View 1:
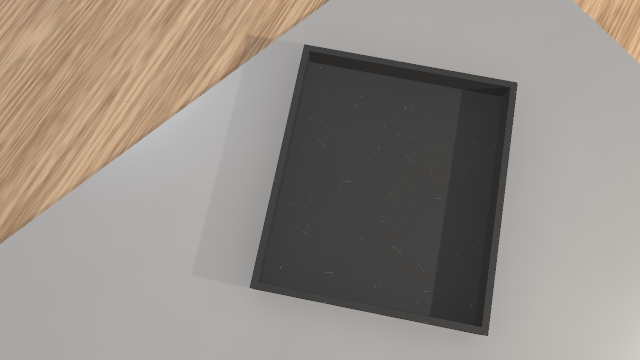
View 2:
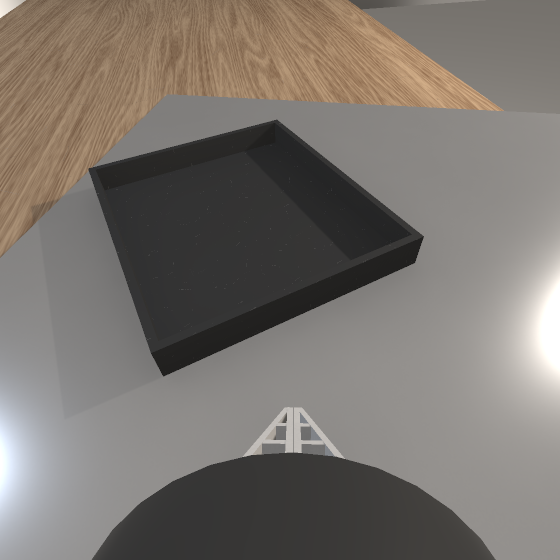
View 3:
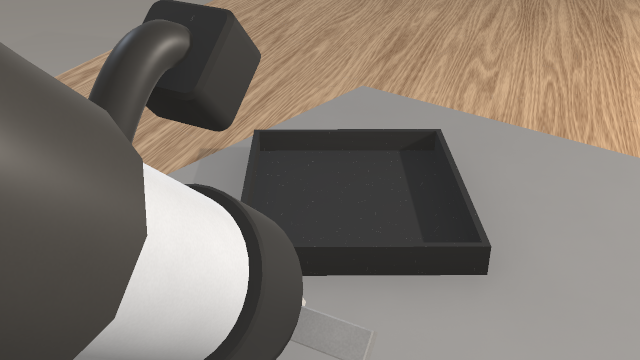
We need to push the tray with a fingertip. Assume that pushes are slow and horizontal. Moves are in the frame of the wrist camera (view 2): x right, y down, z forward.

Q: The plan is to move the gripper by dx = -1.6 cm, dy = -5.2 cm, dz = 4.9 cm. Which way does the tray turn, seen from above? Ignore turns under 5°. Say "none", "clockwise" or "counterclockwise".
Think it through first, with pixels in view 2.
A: The push goes from (293, 429) to (255, 277).
In view 2, it goes mostly up.
The center of mass is at (237, 217). Projected to the push's height, it's at (235, 205).
The push's line passes through the center of mass.
Pushing up, through the center of mass, slides it with almost no turn.
Answer: none

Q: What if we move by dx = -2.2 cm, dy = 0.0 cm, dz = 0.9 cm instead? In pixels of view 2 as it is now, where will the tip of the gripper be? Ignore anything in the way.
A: (232, 419)

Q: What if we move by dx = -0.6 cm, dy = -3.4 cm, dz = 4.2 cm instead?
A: (276, 316)

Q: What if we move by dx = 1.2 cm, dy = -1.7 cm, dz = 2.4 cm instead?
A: (321, 363)

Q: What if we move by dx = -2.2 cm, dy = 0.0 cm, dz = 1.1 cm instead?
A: (233, 417)
